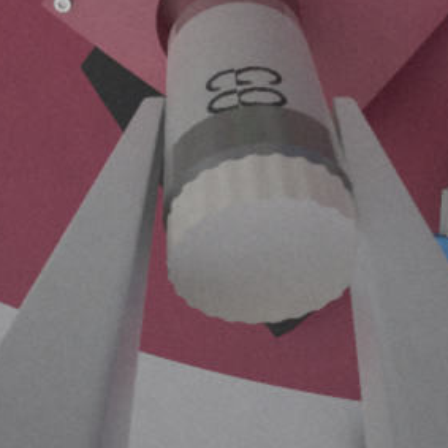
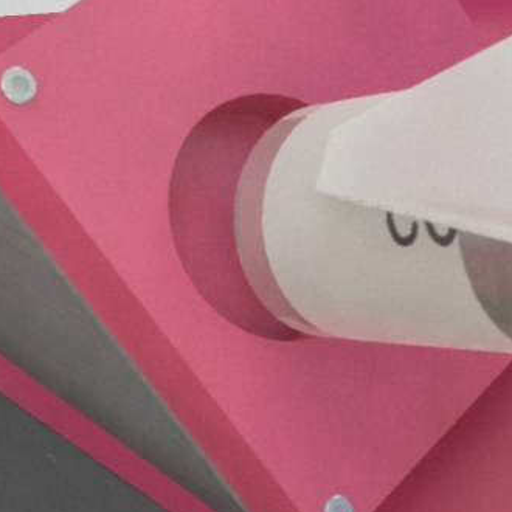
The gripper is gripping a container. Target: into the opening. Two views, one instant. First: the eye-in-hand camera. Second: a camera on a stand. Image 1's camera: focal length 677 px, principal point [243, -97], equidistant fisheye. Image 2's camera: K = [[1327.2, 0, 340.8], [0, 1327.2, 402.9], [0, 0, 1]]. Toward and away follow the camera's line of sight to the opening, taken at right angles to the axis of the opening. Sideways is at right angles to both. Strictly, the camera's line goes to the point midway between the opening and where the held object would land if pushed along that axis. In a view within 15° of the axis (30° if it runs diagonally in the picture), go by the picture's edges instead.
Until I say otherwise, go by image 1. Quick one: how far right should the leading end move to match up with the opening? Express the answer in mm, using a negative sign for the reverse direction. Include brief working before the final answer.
Leading end at [236, 46], opening at [228, 24]
Gap along the axis ≈ 11.7 mm
Pushed straight in, it lands at [236, 31]
Its miss has a component of 8.5 px right
Scale that way ≈ 3.27 px/mm
Offset = 8.5 / 3.27 = 2.6 mm
Final answer: -2.6

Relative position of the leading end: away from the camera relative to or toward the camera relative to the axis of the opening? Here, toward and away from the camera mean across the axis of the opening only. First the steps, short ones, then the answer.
Image 1: leading end at [236, 46], opening at [228, 24]
Image 2: leading end at [325, 222], opening at [281, 217]
Let g be the gap along the axis, d the offset away from image 1's camera, and s the offset to the right in image 1
s ≈ 2.6 mm
In image 1 it looks 6.2 mm out along the axis: 0.35 g + 0.94 d - 0.02 s = 6.2
In image 2 it looks 6.8 mm out along the axis: 0.54 g - 0.51 d + 0.67 s = 6.8
Solving: g = 11.6 mm, d = 2.3 mm
Final answer: Away

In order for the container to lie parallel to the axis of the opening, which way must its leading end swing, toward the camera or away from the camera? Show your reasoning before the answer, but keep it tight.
Leading end at [236, 46]
50 mm back along its center line: [251, 156]
If it were straight, that would be at [232, 130]
The difference has a component of 25.8 px away from the camera
At about 3.77 px/mm, that's 25.8 / 3.77 = 6.8 mm
Its tail end leans asin(6.8 / 50) = 8° that way, so its leading end points toward the camera
Final answer: Away

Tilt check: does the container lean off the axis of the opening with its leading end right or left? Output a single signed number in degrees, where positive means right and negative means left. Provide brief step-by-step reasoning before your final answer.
Leading end at [236, 46]
50 mm back along its center line: [251, 156]
If it were straight, that would be at [232, 130]
The difference has a component of 20.8 px right
At about 4.47 px/mm, that's 20.8 / 4.47 = 4.7 mm
Its tail end leans asin(4.7 / 50) = 5° that way, so its leading end points left
Final answer: -5
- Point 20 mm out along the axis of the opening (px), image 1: [226, 49]
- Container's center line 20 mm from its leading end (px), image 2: [397, 219]
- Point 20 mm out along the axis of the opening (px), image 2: [342, 194]
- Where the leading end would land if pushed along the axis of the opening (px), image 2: [291, 234]
